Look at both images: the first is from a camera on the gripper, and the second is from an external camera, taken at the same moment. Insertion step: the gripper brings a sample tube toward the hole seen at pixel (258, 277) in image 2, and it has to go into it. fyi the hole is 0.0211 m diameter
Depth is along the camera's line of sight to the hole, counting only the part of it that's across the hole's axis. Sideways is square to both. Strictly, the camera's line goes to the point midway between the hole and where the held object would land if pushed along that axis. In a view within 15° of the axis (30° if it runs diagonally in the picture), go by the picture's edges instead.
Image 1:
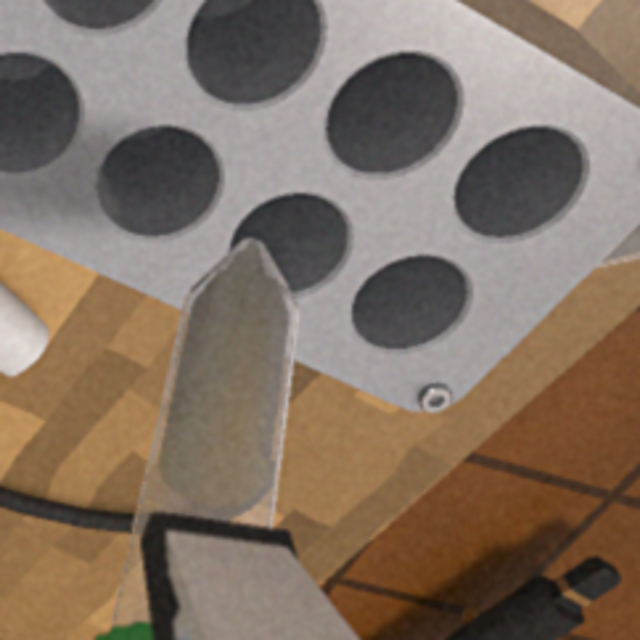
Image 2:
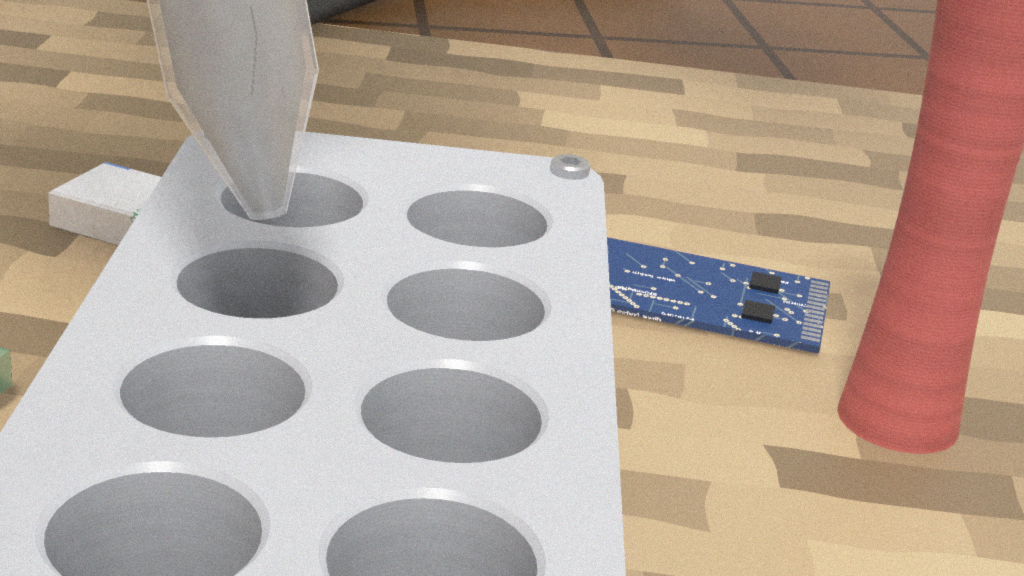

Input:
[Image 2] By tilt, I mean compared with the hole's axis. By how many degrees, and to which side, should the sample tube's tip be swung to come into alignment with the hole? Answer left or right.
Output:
12 degrees, left
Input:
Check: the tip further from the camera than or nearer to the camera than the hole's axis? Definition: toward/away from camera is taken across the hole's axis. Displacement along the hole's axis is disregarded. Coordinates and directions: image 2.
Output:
nearer
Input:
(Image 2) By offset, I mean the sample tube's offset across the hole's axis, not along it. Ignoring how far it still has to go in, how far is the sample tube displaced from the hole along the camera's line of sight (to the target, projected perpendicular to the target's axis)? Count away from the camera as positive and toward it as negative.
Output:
-14.2 mm
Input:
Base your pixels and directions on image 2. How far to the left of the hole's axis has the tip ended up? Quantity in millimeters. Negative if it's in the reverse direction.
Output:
-1.1
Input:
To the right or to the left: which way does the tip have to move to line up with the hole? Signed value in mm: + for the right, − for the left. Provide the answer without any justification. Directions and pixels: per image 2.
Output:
-1.1
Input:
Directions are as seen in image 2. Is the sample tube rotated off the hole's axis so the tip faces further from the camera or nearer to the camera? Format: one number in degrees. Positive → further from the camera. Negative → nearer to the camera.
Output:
-12
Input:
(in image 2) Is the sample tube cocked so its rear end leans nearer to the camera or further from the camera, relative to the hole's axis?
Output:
further
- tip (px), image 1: (251, 249)
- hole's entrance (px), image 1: (158, 185)
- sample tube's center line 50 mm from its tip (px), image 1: (211, 478)
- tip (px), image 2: (268, 214)
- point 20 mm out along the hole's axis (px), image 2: (261, 136)
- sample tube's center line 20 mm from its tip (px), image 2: (236, 48)
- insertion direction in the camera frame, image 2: [-0.10, 0.89, 0.45]
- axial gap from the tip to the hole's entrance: 15.7 mm
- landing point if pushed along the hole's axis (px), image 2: (265, 329)
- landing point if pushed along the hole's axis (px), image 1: (236, 201)
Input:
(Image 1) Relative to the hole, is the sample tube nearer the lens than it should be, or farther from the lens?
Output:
Farther
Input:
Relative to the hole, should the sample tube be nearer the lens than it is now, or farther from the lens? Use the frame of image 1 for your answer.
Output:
Nearer
